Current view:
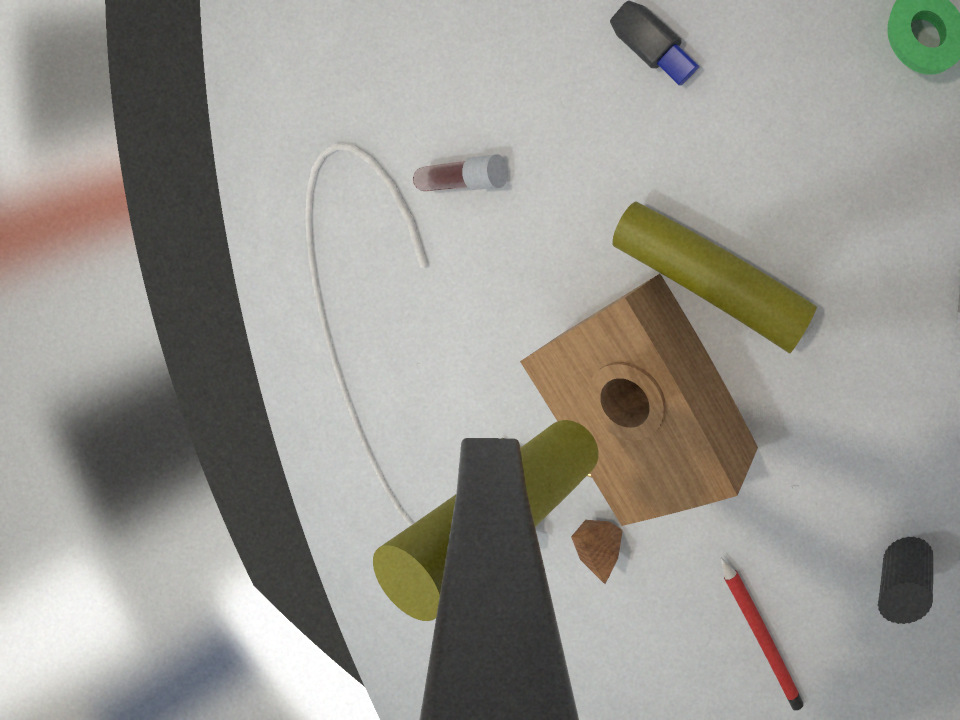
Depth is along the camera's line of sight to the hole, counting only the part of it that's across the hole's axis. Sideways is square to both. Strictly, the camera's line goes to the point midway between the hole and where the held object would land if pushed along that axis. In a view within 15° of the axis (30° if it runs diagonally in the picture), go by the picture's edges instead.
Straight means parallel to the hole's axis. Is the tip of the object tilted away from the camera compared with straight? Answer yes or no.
yes

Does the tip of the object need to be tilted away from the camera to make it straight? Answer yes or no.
no

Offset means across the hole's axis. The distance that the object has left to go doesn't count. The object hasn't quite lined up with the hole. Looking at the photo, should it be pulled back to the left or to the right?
It should be pulled back to the right.

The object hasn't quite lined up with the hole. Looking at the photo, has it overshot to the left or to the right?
It has overshot to the left.

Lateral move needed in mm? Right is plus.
2 mm
